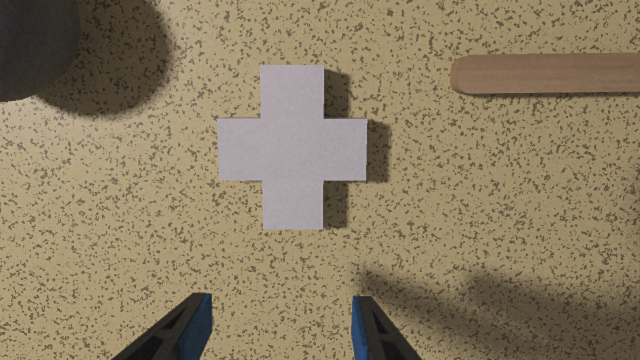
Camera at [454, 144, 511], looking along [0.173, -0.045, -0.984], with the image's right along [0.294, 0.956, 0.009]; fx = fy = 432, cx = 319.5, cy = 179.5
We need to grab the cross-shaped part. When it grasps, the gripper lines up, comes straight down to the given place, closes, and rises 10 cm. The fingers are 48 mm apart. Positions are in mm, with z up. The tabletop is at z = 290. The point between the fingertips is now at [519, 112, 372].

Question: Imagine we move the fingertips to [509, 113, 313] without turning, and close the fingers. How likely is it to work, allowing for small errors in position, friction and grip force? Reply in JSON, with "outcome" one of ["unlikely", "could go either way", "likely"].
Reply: {"outcome": "unlikely"}
